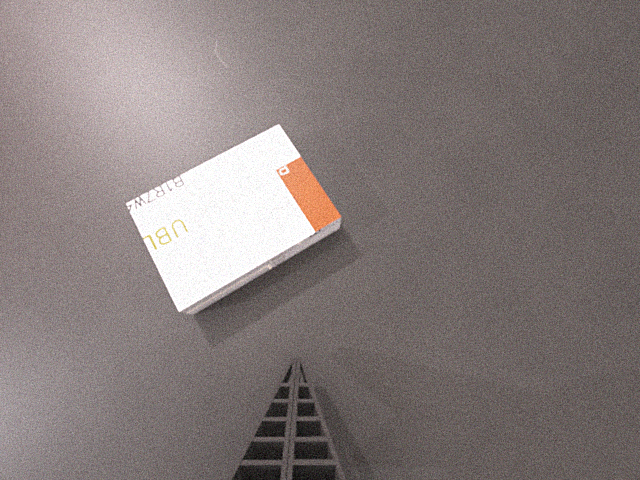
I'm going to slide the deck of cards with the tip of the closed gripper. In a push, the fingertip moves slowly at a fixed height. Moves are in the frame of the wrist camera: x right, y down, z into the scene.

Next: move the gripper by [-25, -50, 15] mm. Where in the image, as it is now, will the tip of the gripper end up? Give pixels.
[246, 244]

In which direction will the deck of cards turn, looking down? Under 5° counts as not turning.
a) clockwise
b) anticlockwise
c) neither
c
